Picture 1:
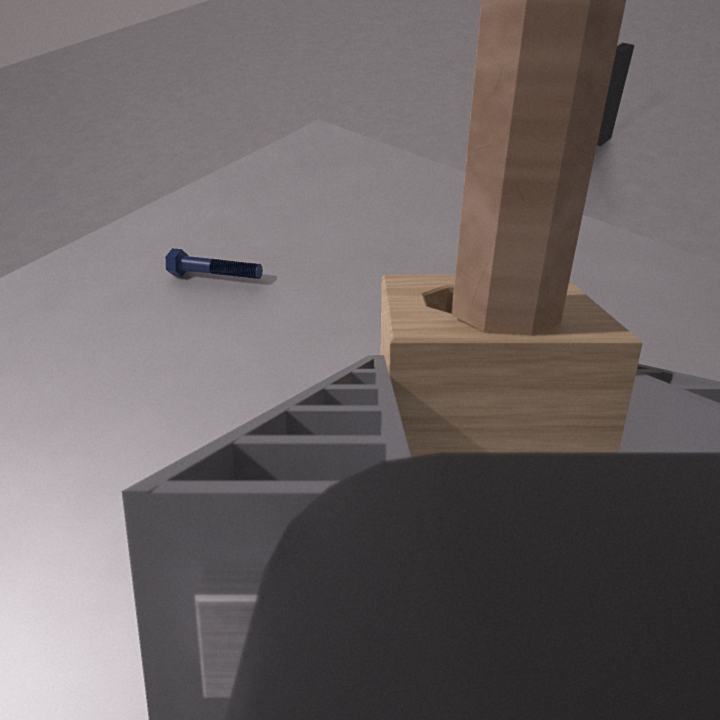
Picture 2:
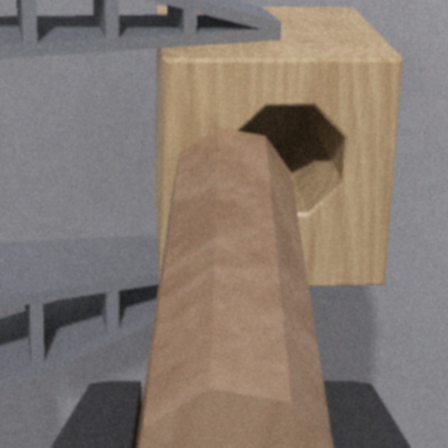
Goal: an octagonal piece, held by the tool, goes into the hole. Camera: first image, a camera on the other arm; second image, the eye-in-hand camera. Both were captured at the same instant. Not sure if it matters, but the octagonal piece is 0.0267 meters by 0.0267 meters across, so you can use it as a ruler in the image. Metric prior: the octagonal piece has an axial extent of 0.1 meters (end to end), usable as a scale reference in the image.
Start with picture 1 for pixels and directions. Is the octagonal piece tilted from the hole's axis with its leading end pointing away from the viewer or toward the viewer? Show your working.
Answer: If it were straight, the octagonal piece would be seen about 71° from end-on
It's seen about 66° from end-on
Its tail end leans 71 - 66 = 5° toward the viewer, so its leading end points away from the viewer
Answer: away
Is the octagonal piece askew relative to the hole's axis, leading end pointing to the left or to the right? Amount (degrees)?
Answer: 2° left
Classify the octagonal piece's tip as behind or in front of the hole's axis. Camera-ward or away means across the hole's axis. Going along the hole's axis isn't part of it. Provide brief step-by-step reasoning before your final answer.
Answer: Picture 1: leading end at (504, 310), hole at (474, 299)
Picture 2: leading end at (231, 183), hole at (288, 160)
Let g be the gap along the axis, d the offset away from picture 1's camera, and s the offset to the right in picture 1
s ≈ 8.1 mm
In picture 1 it looks -2.3 mm out along the axis: 0.95 g + 0.31 d - 0.01 s = -2.3
In picture 2 it looks -14.5 mm across the axis (right is positive): 0.8 d - 0.6 s = -14.5
Solving: g = 1.6 mm, d = -12.0 mm
Answer: in front
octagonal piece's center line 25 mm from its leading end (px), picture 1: (518, 214)
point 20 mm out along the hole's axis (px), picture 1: (480, 228)
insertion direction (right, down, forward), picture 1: [0.00, 0.91, 0.41]
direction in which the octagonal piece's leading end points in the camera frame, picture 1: [-0.01, 0.87, 0.50]
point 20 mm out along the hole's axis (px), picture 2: (302, 195)
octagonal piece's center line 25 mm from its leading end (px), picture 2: (231, 231)
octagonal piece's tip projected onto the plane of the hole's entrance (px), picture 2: (230, 181)
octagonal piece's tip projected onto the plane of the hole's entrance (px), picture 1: (503, 315)
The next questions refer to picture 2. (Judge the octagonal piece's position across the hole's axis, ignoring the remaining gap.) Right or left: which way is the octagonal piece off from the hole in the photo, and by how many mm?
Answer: Left, 14.6 mm
